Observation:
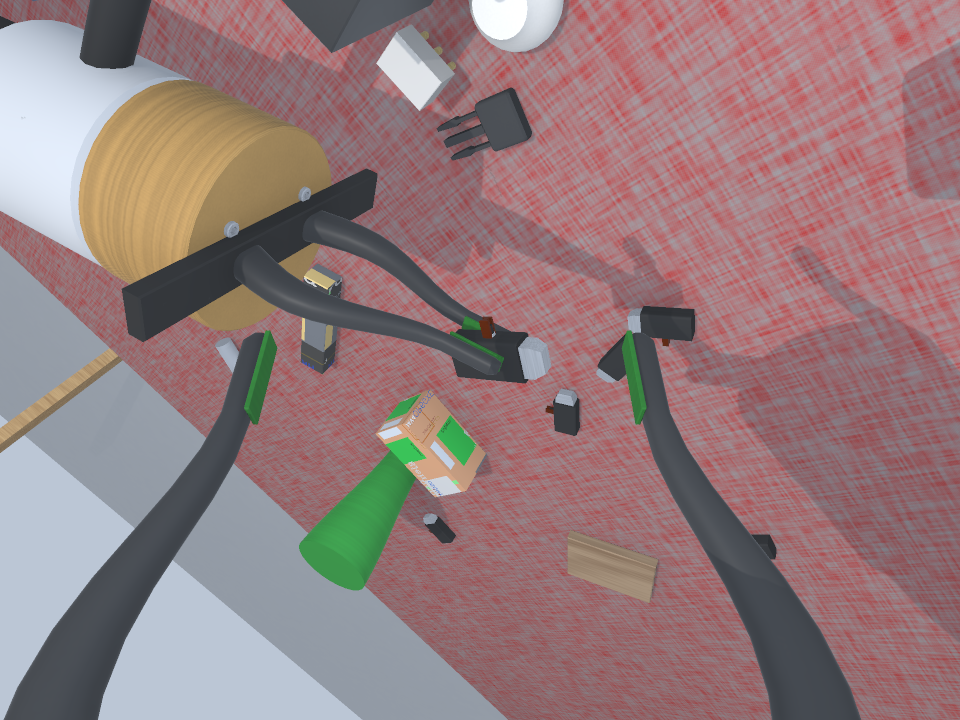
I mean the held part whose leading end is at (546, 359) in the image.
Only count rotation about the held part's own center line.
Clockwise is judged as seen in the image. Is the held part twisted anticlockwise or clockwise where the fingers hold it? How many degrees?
anticlockwise, 1 degree

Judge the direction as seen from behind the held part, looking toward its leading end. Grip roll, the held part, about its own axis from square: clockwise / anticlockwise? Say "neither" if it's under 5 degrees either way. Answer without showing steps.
neither
